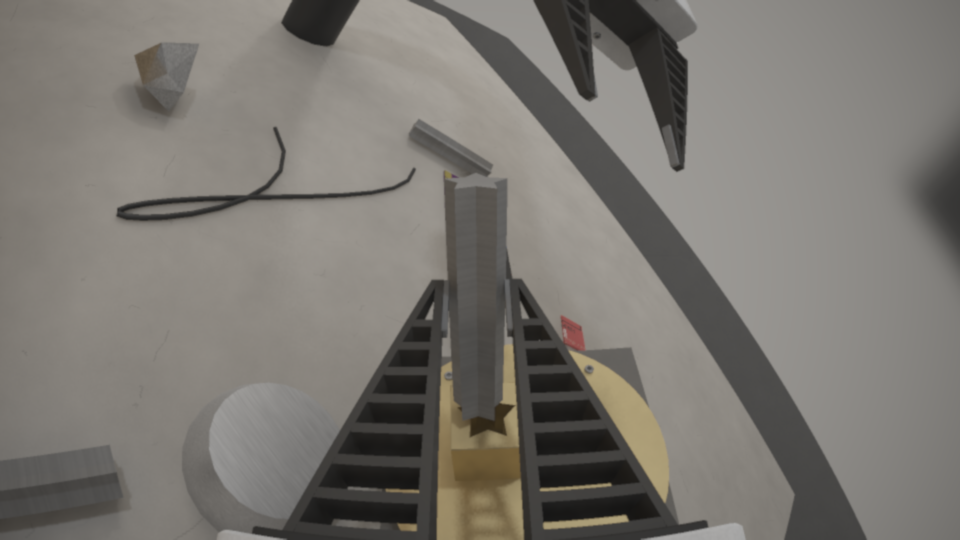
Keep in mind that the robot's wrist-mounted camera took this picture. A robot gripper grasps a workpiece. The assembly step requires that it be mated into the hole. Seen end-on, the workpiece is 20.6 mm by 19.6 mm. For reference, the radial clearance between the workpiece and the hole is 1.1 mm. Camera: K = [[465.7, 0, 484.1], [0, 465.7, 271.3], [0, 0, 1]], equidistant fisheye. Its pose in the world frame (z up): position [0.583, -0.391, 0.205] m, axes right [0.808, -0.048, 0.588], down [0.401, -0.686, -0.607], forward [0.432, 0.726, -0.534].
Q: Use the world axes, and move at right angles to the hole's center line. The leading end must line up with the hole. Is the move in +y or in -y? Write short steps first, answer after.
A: Move right ≈ 3.6 mm, along [0.81, -0.05, 0.58]
Move away from the camera ≈ -2.3 mm, along [0.04, 1.00, 0.03]
y: 3.6 × -0.05 + -2.3 × 1.0 = -2.5 mm
So: -y
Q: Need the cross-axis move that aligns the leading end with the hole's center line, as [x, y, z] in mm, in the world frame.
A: [2.9, -2.4, 2.1]
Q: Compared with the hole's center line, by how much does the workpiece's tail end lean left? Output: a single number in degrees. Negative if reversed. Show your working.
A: Leading end at [478, 406]
50 mm back along its center line: [476, 301]
If it were straight, that would be at [477, 329]
The difference has a component of 0.7 px left
At about 2.93 px/mm, that's 0.7 / 2.93 = 0.2 mm
Its tail end leans asin(0.2 / 50) = 0° that way
So: 0
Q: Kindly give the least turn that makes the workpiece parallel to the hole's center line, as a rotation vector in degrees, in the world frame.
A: [14, -1, 10]
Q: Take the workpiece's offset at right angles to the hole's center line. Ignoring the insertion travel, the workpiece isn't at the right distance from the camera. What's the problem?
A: It's too far from the camera.
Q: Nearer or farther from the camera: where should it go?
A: nearer
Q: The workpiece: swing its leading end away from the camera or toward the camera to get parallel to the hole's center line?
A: Away
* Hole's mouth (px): [486, 414]
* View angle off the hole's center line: 29°
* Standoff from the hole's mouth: 3.3 mm
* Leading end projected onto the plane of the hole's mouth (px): [478, 410]
